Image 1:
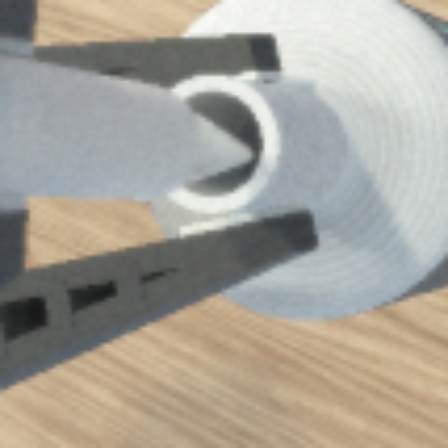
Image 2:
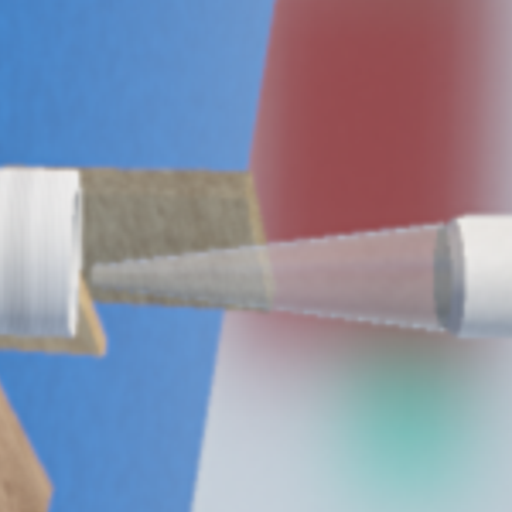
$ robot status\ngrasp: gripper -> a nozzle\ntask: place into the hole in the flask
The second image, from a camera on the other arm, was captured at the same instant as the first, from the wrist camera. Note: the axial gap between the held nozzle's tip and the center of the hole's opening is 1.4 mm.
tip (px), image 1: x=244, y=154
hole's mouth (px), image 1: x=211, y=143
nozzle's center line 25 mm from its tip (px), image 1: x=166, y=145
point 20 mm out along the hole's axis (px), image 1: x=149, y=140
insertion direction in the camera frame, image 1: [0.40, 0.03, 0.92]
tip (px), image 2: x=92, y=276
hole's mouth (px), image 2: x=75, y=253
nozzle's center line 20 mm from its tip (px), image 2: x=323, y=276
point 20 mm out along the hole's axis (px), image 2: x=311, y=259
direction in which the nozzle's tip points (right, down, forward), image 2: [-0.98, 0.00, 0.17]
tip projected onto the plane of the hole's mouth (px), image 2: x=76, y=275
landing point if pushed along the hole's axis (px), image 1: x=247, y=154

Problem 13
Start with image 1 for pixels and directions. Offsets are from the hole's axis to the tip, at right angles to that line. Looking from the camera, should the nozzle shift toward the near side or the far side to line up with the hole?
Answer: Far side

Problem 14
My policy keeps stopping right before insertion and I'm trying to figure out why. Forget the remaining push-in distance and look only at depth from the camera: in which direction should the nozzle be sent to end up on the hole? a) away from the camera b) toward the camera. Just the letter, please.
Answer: a

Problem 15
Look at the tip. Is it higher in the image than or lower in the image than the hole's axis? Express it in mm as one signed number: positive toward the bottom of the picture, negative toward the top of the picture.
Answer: +1

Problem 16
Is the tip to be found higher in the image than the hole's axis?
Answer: no

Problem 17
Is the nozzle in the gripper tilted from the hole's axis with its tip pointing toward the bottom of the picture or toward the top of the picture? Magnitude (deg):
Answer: down, 1°

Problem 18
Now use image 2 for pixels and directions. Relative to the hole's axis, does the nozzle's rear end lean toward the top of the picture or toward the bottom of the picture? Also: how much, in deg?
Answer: up, 1°

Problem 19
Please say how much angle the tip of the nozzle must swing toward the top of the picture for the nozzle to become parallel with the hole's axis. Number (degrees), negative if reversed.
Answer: +1
